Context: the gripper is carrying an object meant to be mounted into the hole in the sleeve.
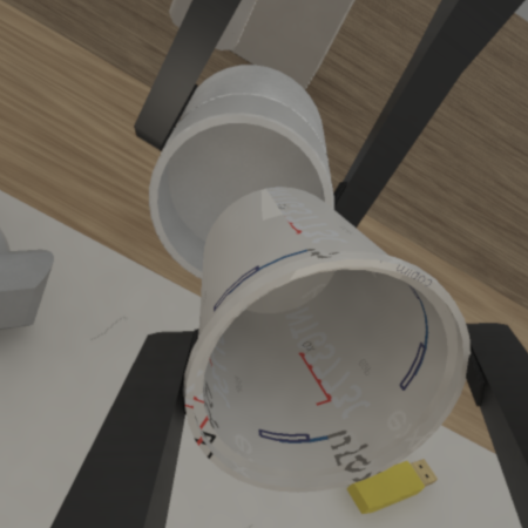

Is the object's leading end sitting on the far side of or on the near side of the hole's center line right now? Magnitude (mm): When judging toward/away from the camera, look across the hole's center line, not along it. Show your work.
Tip at (275, 254), hole at (241, 207)
Gap along the axis ≈ 24.6 mm
Pushed straight in, it lands at (277, 204)
Its miss has a component of 6.9 px to the near side
Scale that way ≈ 4.59 px/mm
Offset = 6.9 / 4.59 = 1.5 mm
Final answer: 1.5 mm to the near side

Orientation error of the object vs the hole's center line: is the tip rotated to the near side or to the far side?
Near side
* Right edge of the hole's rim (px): (324, 217)
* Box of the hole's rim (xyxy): [157, 123, 325, 282]
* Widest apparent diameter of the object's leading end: 143 px
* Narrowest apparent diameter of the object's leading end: 124 px
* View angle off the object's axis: 31 degrees
